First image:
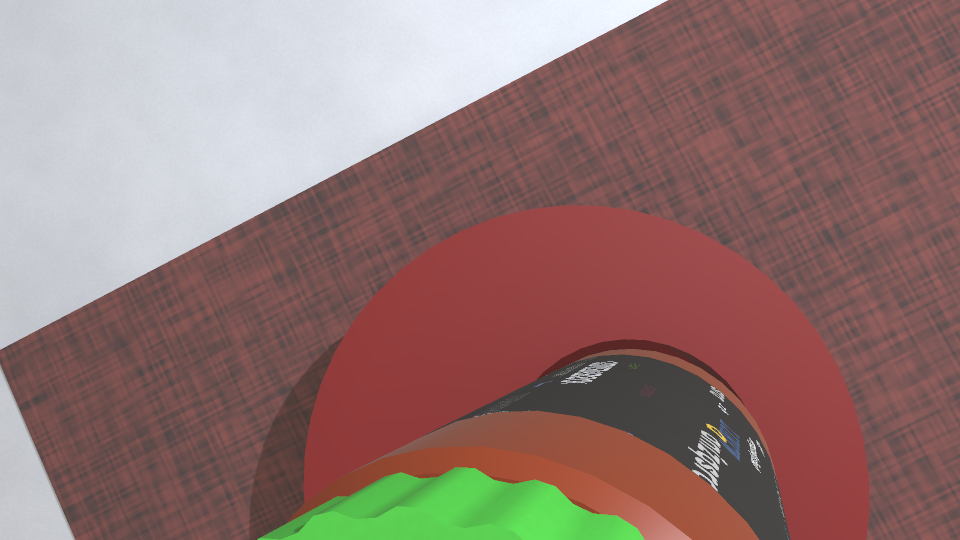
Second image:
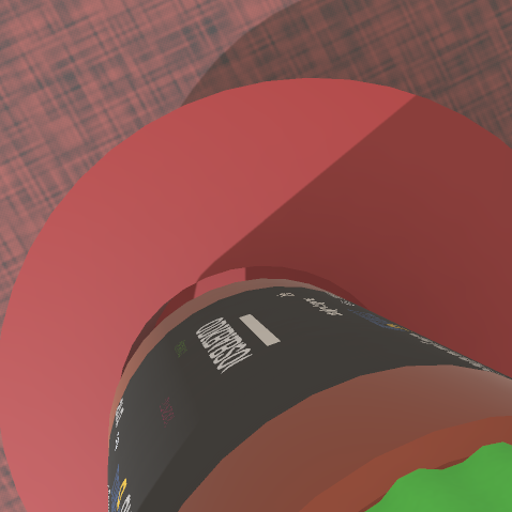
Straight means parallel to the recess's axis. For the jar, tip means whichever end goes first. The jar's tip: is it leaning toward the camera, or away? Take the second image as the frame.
away

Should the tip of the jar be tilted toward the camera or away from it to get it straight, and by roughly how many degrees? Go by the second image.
Toward the camera, 6°

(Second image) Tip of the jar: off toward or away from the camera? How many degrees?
Away, 6°

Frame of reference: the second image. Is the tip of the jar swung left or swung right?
It's swung left.

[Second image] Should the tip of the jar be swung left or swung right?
It should be swung right.
